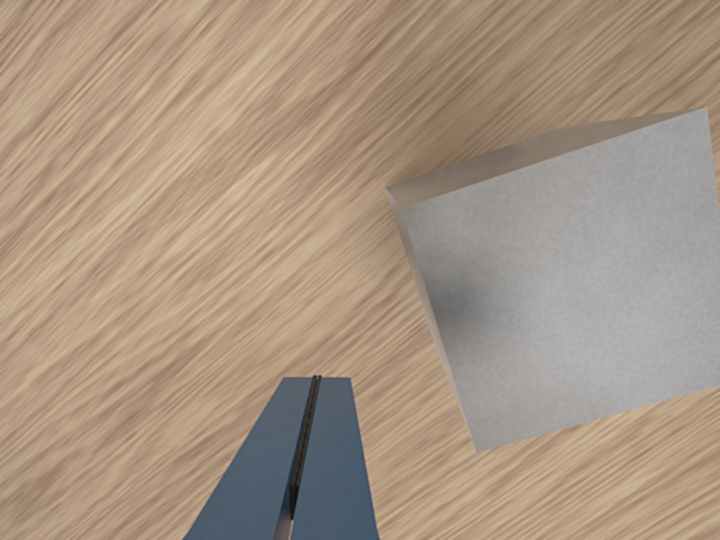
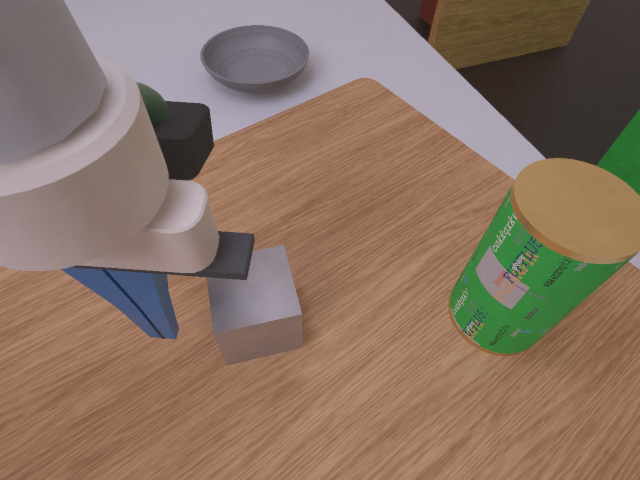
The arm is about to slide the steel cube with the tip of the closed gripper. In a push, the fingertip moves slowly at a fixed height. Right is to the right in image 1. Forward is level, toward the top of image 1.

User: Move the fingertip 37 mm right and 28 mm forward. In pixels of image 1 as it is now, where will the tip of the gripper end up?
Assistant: [483, 275]

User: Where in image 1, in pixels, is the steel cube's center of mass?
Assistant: [526, 263]

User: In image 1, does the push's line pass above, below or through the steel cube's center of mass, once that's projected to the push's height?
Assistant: Above it

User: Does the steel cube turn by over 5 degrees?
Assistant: Yes
